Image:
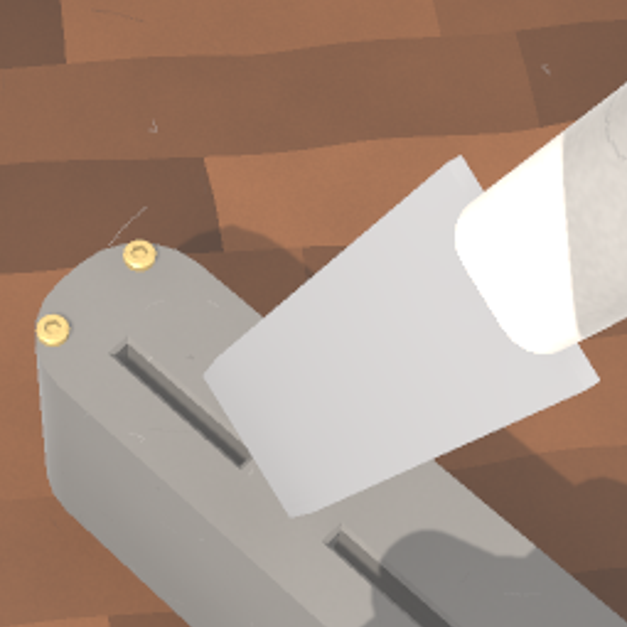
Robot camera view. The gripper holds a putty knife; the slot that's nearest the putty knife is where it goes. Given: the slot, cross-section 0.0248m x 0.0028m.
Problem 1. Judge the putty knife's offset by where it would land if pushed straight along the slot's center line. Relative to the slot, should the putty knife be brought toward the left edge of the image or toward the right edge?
It should be brought toward the left edge.
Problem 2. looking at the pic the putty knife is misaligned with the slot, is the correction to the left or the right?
to the left
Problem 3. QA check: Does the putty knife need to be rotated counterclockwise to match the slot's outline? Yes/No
Yes
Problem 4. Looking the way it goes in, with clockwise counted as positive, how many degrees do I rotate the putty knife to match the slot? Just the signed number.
-11
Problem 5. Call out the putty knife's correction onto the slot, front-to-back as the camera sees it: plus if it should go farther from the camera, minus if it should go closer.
+8 mm
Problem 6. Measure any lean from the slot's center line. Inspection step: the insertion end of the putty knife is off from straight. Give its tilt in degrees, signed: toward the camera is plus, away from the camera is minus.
-10°
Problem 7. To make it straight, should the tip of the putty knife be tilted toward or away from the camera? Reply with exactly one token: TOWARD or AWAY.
TOWARD
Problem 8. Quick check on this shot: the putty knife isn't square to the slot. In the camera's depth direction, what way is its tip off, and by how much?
Away from the camera, 10°
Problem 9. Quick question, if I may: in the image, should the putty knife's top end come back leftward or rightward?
It should come back 16° leftward.
